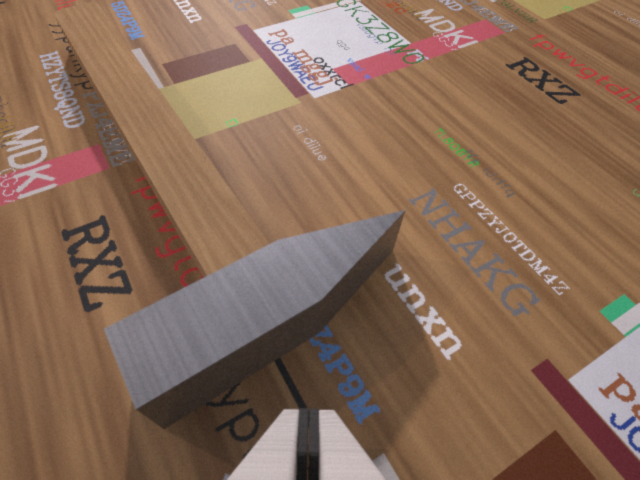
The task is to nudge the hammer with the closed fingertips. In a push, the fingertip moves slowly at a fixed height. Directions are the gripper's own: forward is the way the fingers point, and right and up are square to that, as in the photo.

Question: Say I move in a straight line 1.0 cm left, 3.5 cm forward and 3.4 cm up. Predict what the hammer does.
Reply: It slides, and turns counterclockwise by about 20° (seen from above).

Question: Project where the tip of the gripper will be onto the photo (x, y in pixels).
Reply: [281, 249]

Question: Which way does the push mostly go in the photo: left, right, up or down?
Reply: up

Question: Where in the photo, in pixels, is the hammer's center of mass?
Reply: [239, 282]
